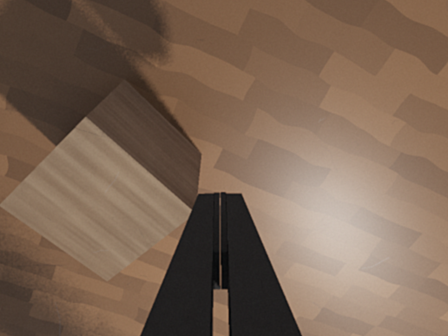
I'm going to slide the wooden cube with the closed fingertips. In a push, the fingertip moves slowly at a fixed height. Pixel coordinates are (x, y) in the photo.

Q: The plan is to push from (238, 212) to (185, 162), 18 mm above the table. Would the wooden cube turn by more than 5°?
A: Yes.
